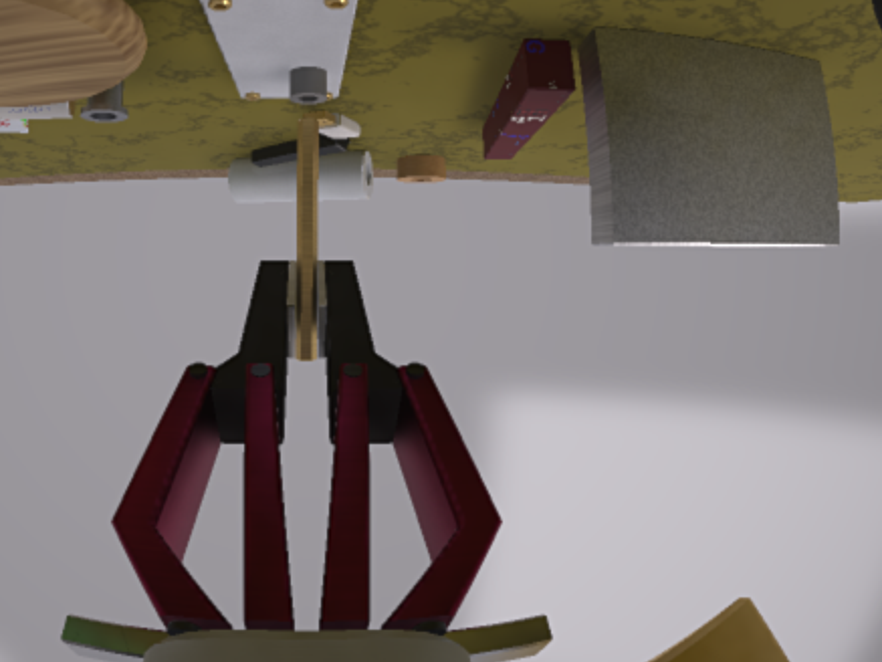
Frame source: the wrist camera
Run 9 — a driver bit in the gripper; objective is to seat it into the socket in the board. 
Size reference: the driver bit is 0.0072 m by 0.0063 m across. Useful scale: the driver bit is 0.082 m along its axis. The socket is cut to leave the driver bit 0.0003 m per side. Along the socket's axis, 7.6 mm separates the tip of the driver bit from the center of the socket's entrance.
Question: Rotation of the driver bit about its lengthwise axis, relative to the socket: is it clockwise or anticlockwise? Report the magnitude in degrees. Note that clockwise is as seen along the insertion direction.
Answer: Can't tell exactly from this view: probably between 11° clockwise and 34° anticlockwise. I'd look again from closer, or from another side.

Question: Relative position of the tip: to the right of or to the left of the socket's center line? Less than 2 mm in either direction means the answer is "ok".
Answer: ok

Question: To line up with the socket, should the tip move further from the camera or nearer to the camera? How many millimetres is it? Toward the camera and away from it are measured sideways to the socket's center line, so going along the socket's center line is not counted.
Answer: Can't tell exactly from this view: probably between 7 mm nearer and 3 mm further. A closer look or another angle would help.
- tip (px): (308, 119)
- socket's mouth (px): (308, 98)
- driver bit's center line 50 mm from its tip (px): (307, 265)
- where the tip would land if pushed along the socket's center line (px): (308, 98)
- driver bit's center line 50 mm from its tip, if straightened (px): (308, 265)
